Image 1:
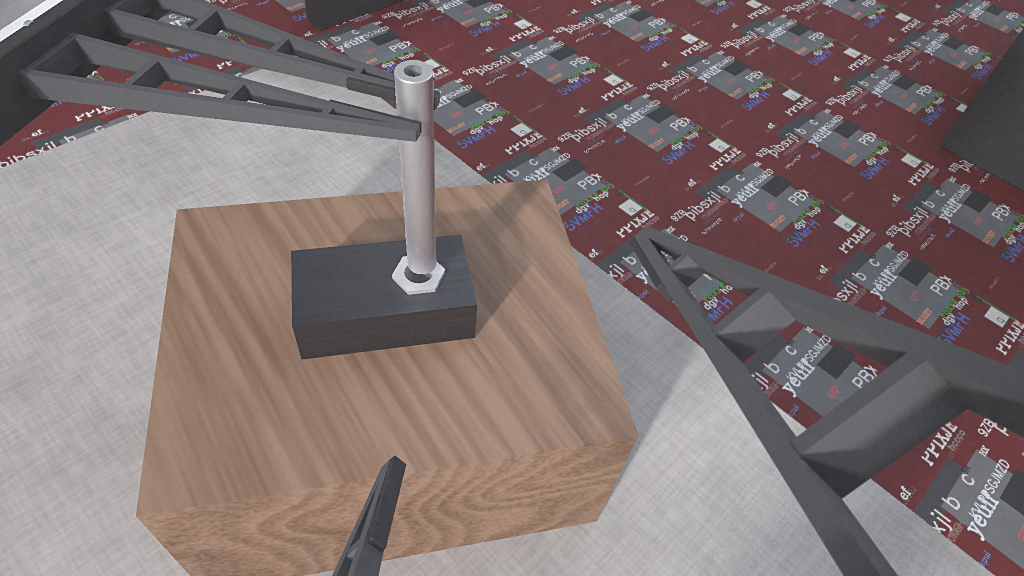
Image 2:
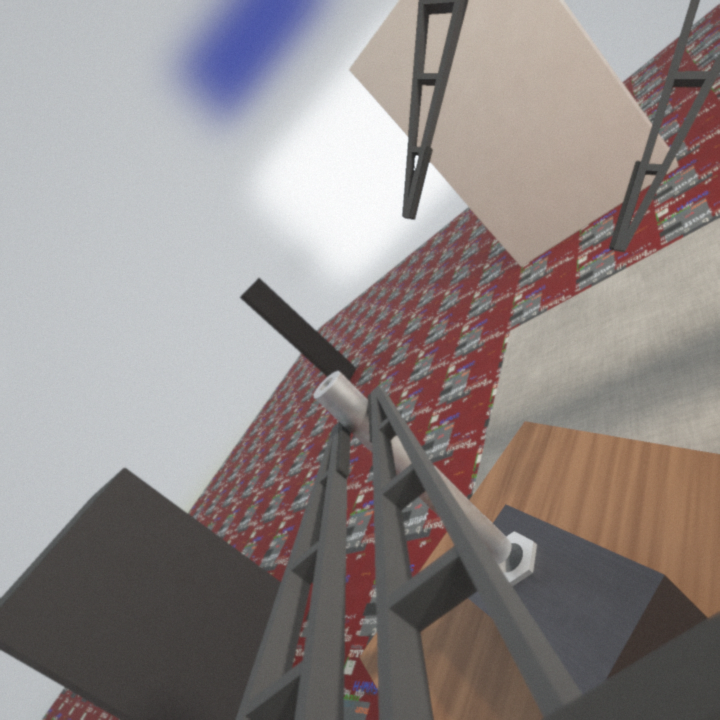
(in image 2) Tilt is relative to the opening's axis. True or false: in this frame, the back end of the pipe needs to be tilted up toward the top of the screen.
False
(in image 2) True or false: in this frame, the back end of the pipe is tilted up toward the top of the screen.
True
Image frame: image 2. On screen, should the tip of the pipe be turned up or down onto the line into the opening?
up
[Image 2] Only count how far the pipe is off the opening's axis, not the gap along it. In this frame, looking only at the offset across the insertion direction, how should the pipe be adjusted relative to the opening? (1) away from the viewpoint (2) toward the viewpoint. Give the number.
2
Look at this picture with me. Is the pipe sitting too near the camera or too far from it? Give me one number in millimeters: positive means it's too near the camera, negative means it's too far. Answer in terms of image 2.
-1 mm
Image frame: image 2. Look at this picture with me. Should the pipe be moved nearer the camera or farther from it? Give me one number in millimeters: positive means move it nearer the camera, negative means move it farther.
+1 mm
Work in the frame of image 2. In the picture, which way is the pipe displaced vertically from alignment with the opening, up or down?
Down
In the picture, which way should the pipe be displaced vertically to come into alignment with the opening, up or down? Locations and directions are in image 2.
Up
